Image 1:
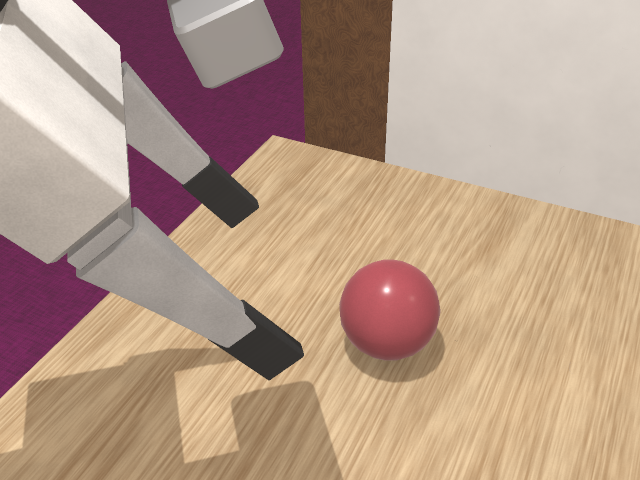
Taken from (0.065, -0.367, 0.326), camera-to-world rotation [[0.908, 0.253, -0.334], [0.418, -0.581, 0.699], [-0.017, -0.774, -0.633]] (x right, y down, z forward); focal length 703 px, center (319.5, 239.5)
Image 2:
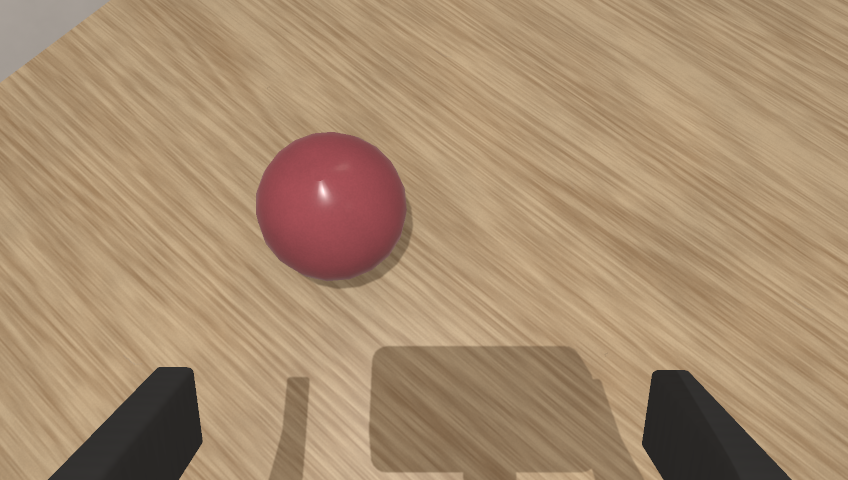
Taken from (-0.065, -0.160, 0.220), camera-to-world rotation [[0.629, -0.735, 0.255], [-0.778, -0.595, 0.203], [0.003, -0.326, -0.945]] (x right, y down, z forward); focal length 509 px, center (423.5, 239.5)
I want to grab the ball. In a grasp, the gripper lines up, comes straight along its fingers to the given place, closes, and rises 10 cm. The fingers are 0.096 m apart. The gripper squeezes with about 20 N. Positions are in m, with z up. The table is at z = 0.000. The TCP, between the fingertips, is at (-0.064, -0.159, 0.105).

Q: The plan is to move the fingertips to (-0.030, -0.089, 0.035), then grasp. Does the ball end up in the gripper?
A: Yes
